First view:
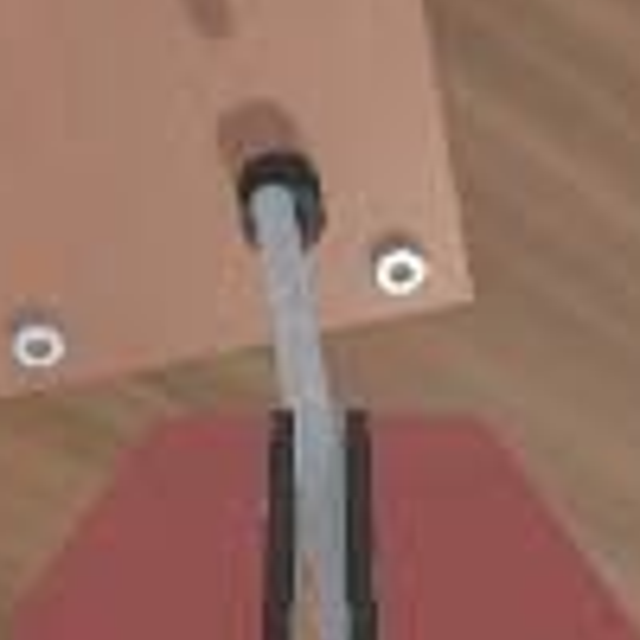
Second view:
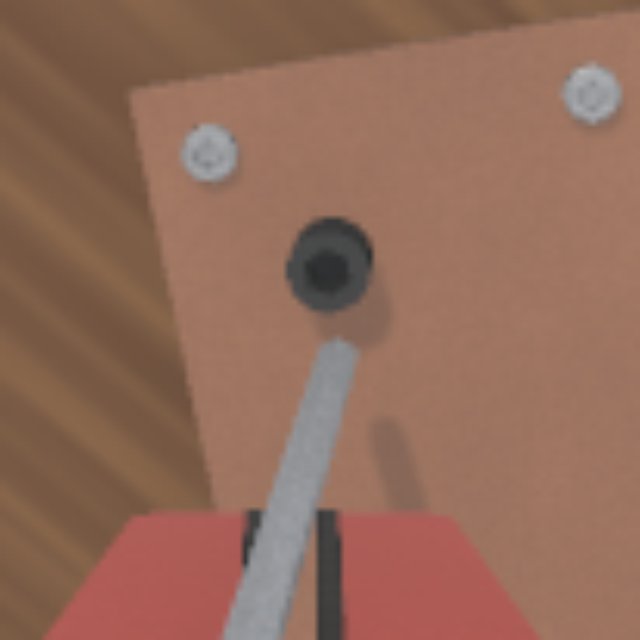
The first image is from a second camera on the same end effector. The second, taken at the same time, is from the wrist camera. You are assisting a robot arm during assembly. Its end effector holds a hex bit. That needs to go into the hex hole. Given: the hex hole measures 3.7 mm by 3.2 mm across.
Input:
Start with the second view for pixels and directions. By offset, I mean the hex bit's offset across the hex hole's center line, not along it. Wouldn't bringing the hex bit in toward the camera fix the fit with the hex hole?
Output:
Yes
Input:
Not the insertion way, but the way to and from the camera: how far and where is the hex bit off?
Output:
4.7 mm too far from the camera
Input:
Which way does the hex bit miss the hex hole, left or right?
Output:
right
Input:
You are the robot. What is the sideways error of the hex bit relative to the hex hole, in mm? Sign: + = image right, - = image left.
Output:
+2.3 mm
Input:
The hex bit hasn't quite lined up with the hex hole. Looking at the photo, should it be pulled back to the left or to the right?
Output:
It should be pulled back to the left.
